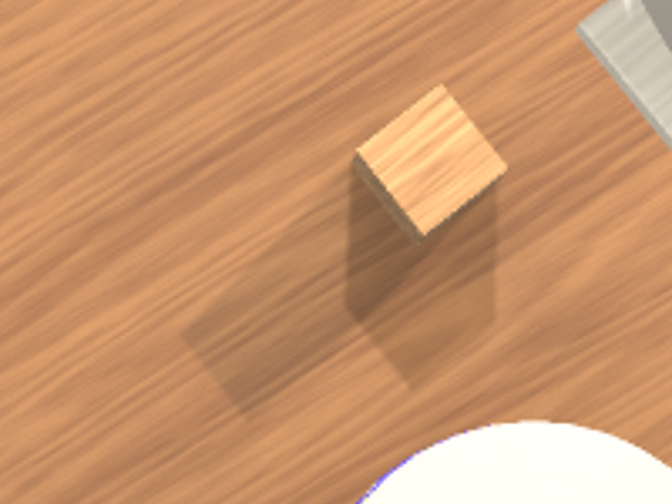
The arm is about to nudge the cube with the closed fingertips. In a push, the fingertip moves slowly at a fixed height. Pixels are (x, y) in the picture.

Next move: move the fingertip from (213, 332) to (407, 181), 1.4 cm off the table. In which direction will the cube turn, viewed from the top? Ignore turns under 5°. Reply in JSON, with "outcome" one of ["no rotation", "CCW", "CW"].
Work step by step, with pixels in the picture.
In the picture, it goes mostly right.
The center of mass is at (428, 166).
The push's line passes through the center of mass.
Pushing right, through the center of mass, slides it with almost no turn.
Answer: {"outcome": "no rotation"}
